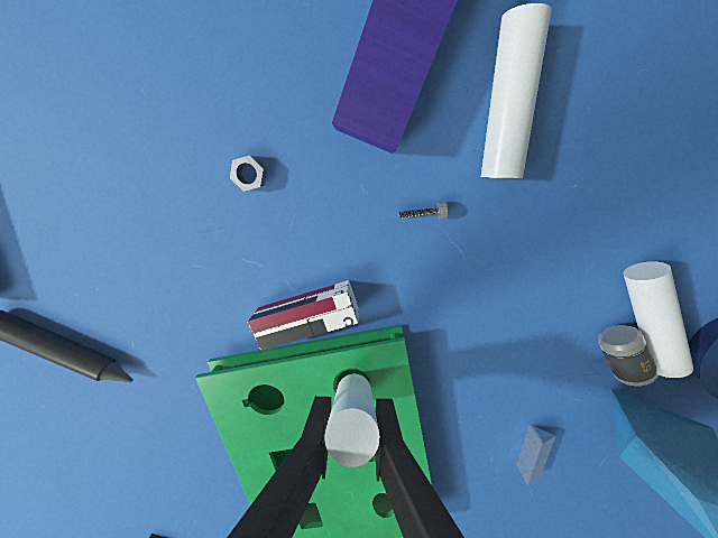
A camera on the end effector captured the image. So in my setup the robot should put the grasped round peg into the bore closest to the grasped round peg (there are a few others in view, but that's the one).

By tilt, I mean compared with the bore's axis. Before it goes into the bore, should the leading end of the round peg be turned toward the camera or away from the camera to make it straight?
toward

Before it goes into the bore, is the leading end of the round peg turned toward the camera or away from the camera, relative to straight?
away
